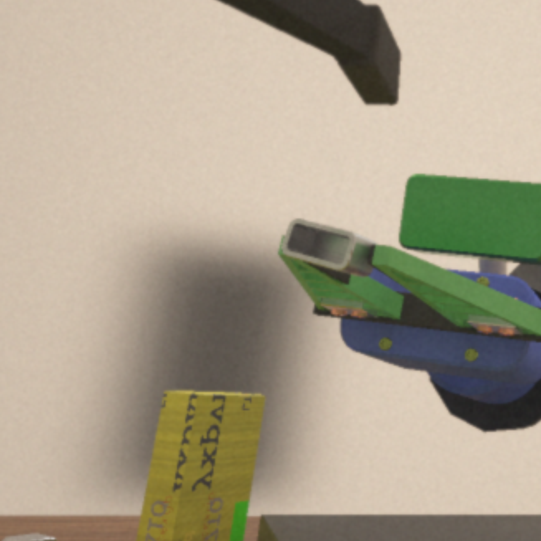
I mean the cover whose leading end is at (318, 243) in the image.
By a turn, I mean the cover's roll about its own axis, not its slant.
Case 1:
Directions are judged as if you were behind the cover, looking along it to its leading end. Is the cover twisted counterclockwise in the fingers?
Yes

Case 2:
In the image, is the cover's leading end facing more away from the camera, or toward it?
Toward

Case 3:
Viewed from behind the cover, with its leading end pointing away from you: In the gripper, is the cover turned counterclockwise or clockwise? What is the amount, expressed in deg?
9 degrees counterclockwise

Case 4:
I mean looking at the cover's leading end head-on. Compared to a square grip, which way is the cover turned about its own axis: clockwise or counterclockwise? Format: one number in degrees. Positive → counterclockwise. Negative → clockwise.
-9
